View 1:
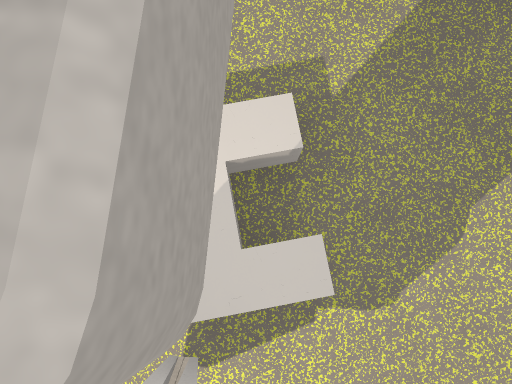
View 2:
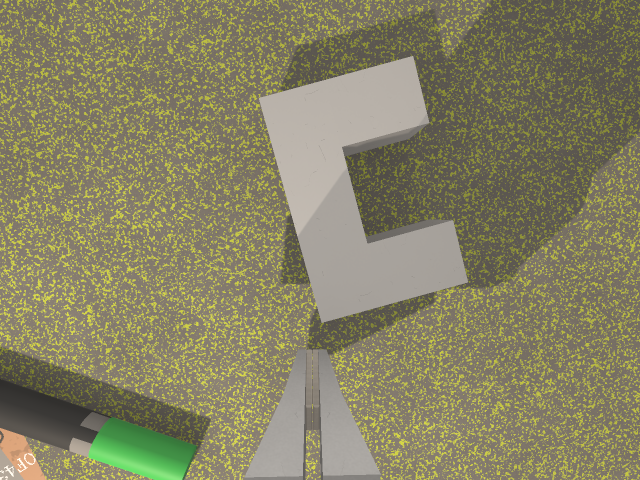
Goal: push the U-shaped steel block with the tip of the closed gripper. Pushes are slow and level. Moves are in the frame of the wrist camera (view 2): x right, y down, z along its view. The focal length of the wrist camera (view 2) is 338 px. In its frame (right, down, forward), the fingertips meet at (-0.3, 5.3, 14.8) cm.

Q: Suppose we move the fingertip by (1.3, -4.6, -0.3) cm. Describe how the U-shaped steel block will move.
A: It slides along with almost no turn.

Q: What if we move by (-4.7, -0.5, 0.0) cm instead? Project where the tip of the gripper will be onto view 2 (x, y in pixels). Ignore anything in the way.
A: (204, 347)

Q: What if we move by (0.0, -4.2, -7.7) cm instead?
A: (304, 291)

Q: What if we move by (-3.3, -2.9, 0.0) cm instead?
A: (237, 293)
